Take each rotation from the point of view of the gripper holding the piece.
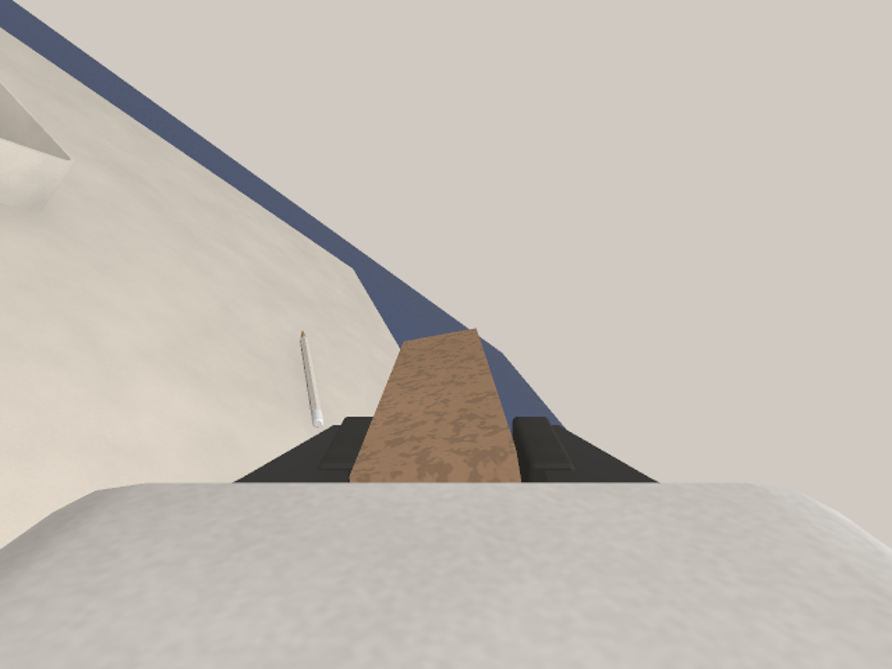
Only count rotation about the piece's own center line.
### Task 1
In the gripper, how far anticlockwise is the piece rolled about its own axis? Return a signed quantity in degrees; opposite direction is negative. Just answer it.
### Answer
10
